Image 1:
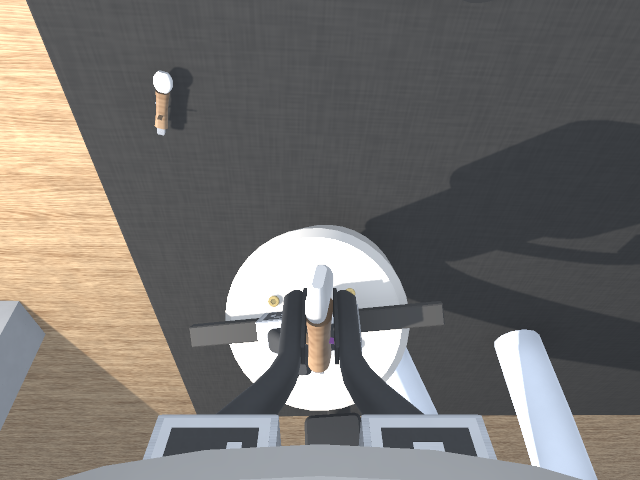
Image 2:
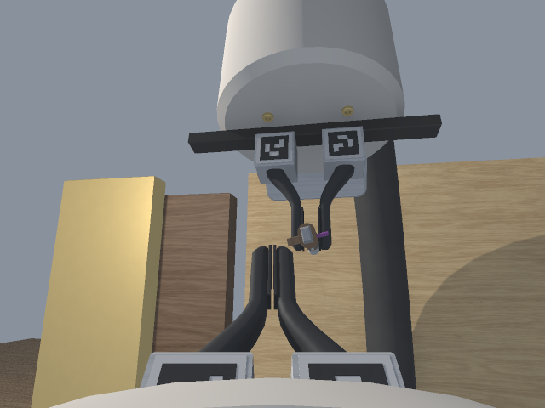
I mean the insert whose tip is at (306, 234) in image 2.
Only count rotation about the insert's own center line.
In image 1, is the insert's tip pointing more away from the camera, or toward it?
away
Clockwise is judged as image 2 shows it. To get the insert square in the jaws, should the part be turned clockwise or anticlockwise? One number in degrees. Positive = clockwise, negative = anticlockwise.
11
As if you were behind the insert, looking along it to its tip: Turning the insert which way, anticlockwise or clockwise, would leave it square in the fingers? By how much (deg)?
11 degrees anticlockwise
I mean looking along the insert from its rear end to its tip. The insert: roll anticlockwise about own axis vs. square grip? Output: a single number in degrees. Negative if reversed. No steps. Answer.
-11
